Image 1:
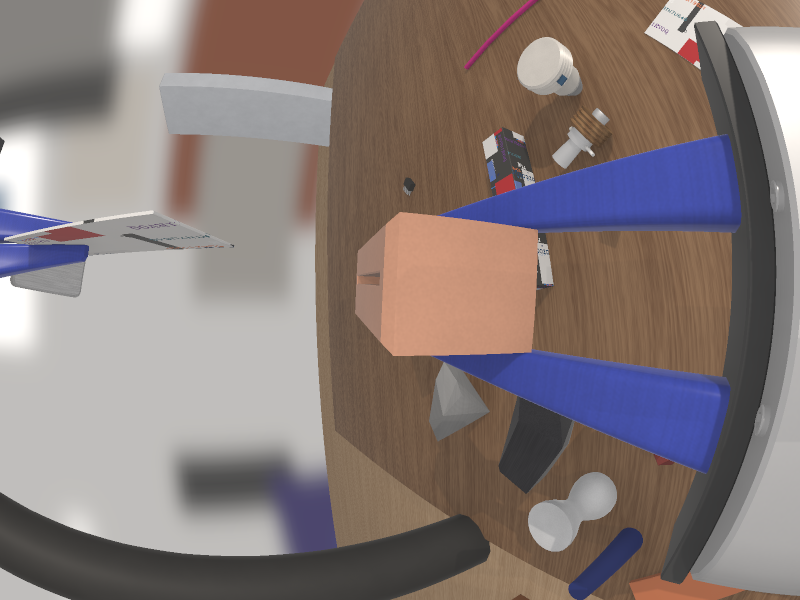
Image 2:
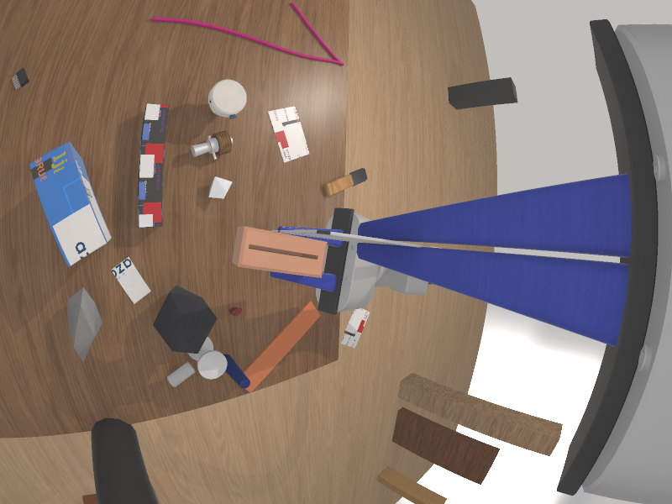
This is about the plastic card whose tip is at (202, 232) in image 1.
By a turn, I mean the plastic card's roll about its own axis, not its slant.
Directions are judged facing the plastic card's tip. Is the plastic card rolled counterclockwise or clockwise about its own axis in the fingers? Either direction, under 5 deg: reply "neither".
neither
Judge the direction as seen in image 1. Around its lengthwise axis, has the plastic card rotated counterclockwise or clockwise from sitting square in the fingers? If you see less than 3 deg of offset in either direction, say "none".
counterclockwise
